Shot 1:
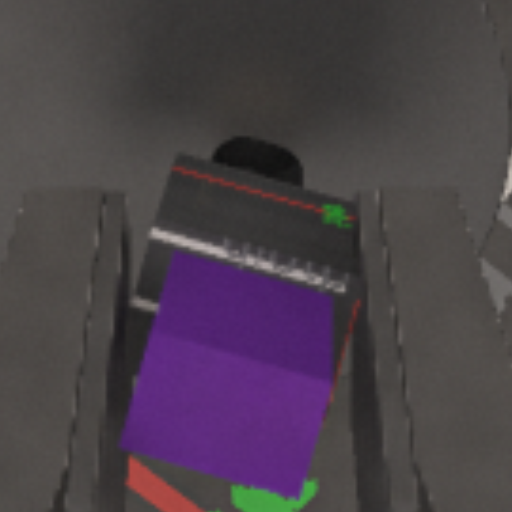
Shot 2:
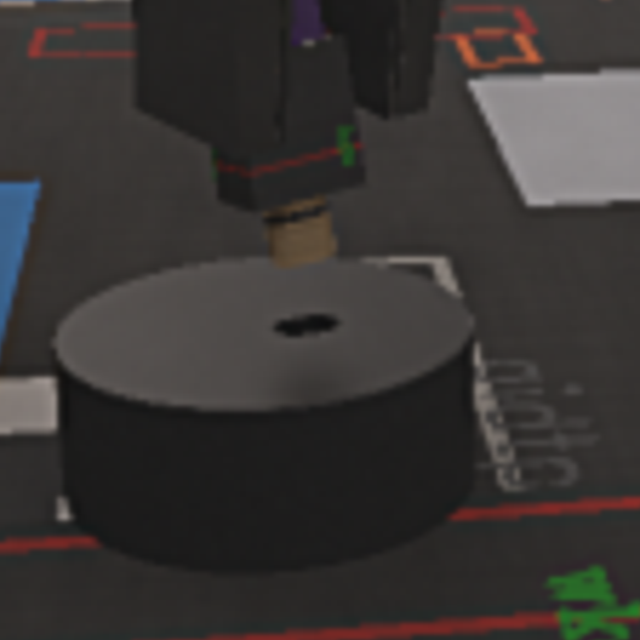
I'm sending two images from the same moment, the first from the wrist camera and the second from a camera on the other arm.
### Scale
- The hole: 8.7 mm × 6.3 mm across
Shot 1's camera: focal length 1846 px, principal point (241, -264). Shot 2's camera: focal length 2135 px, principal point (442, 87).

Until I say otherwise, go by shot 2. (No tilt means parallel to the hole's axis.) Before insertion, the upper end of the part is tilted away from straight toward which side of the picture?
Left
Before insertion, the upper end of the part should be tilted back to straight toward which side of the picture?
Right
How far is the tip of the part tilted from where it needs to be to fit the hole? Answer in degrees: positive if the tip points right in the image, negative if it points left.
+7°
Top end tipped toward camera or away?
away
